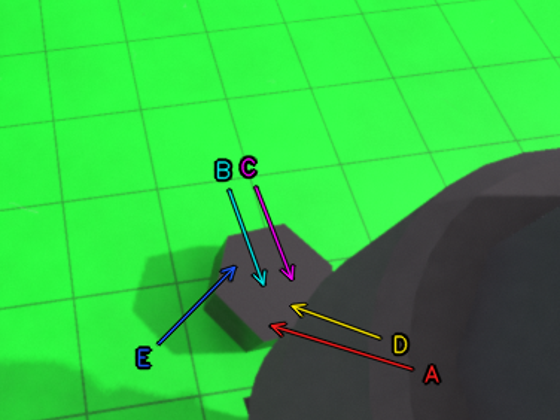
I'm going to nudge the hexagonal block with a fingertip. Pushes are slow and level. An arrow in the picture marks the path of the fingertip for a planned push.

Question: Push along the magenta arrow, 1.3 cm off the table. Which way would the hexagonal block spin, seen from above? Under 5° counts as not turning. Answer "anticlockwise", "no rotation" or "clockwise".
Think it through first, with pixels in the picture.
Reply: The push goes from (255, 187) to (291, 279).
In the picture, it goes mostly down.
The center of mass is at (264, 288).
The push's line passes right of the center of mass.
Pushing down, right of the center of mass, turns it clockwise.
Answer: clockwise
